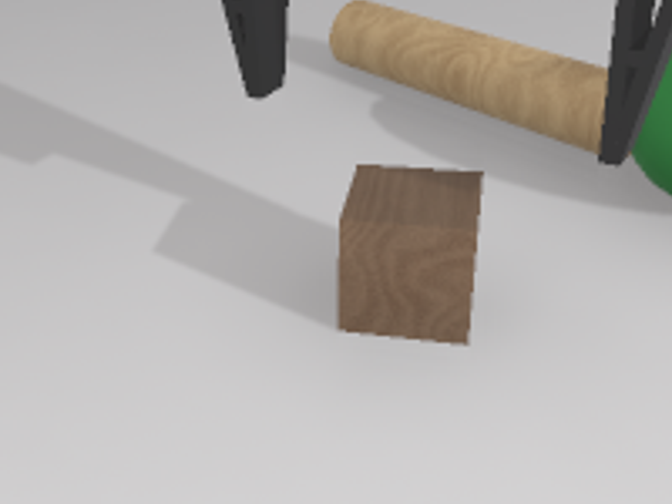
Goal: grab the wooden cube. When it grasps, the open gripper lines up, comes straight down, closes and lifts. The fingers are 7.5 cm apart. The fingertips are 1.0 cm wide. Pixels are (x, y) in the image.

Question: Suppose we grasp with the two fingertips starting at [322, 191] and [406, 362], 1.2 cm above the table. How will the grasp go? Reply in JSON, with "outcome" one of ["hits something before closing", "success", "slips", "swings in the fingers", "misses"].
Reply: {"outcome": "success"}
